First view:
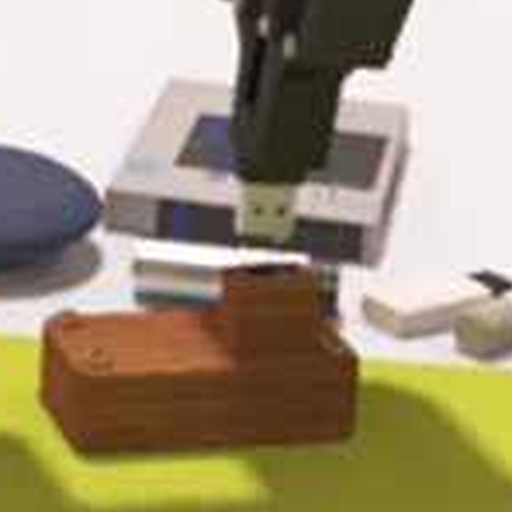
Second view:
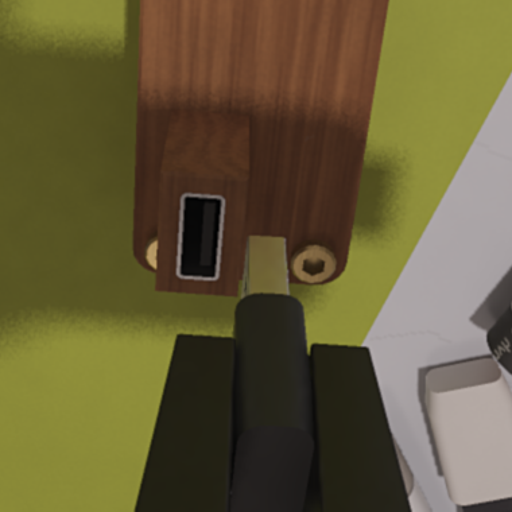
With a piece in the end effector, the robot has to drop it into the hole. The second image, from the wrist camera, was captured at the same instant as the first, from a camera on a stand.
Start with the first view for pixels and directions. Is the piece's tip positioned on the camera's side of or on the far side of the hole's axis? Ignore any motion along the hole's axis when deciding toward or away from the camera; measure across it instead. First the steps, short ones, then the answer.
The first view: tip at (262, 232), hole at (270, 270)
The second view: tip at (261, 273), hole at (200, 237)
Let g be the gap along the axis, d the offset away from the first view's camera, and s the offset to the right in the first view
s ≈ -2.4 mm
In the first view it looks 8.2 mm out along the axis: 0.93 g + 0.36 d = 8.2
In the second view it looks 7.9 mm across the axis (right is positive): 0.94 d - 0.35 s = 7.9
Solving: g = 5.9 mm, d = 7.5 mm
So: far side
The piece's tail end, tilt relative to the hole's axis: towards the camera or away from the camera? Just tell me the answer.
away
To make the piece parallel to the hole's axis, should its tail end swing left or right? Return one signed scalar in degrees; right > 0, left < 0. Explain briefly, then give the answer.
Tip at (262, 232)
10 mm back along its center line: (268, 189)
If it were straight, that would be at (265, 189)
The difference has a component of 2.6 px right
At about 4.56 px/mm, that's 2.6 / 4.56 = 0.6 mm
Its tail end leans asin(0.6 / 10) = 3° that way, so its tip points left
So: -3
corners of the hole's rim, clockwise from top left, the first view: (240, 267), (293, 265), (300, 273), (248, 275)
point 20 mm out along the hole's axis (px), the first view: (276, 184)
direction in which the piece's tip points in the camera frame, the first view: [-0.09, 0.98, 0.18]
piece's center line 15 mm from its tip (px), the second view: (265, 366)
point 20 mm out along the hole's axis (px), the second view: (190, 343)
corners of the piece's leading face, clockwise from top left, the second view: (247, 234), (285, 236), (275, 311), (239, 309)
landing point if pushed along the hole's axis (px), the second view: (261, 246)
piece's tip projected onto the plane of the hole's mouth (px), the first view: (260, 257)
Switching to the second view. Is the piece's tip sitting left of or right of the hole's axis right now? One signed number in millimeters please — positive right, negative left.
7.9
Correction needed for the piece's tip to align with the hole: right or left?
left
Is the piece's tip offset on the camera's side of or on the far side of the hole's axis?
far side
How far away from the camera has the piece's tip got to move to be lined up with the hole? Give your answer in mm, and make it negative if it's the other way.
-0.9
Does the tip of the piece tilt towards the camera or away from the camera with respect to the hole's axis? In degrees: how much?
4° towards
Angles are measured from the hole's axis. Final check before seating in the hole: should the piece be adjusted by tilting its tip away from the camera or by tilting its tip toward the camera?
It should be adjusted by tilting its tip 4° away from the camera.
